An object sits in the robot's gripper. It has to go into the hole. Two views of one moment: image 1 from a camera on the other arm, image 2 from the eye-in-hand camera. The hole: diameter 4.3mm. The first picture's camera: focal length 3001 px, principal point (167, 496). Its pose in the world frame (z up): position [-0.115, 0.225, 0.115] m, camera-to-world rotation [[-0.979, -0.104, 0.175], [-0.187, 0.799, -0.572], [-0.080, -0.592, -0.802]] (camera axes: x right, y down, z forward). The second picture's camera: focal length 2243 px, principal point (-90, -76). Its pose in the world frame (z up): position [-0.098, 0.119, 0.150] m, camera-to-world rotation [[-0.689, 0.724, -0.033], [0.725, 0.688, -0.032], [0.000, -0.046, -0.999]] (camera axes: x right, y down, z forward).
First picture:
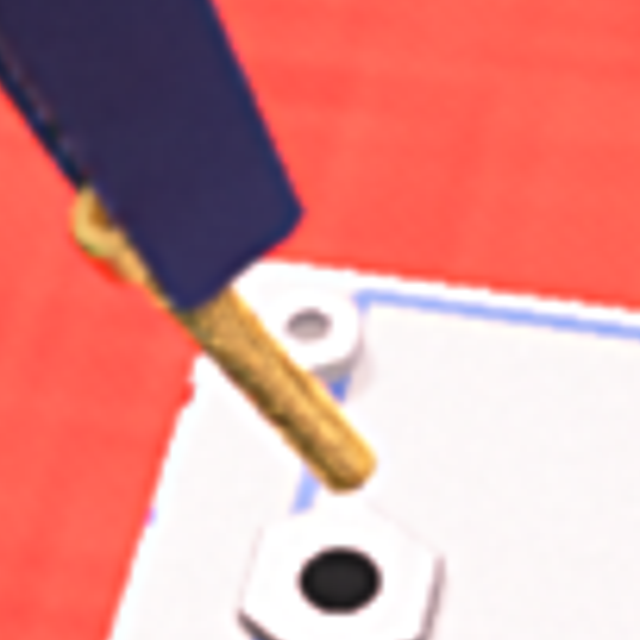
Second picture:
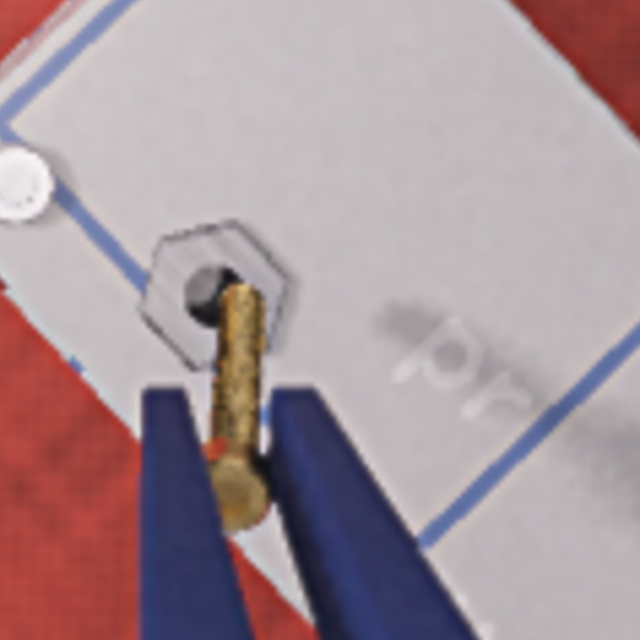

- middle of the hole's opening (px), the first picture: (339, 580)
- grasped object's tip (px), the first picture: (350, 469)
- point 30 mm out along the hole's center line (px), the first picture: (313, 144)
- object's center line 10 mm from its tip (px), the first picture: (248, 354)
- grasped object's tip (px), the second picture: (243, 304)
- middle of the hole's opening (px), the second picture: (215, 297)
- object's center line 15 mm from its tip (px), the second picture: (234, 432)
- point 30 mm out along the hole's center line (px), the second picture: (292, 364)
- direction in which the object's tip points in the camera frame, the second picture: [0.17, -0.33, 0.93]
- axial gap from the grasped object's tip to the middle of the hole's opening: 8.9 mm
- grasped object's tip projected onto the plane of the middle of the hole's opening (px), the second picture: (223, 288)
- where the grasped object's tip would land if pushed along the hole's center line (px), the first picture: (356, 582)
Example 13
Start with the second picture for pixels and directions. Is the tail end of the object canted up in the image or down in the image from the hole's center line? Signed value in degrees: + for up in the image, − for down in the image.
-21.6
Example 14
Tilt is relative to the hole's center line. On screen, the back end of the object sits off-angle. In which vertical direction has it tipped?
Down
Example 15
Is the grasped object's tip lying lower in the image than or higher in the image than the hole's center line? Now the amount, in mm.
higher, 0.6 mm
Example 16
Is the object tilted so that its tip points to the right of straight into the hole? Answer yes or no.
yes
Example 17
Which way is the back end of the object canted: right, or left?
It's canted left.
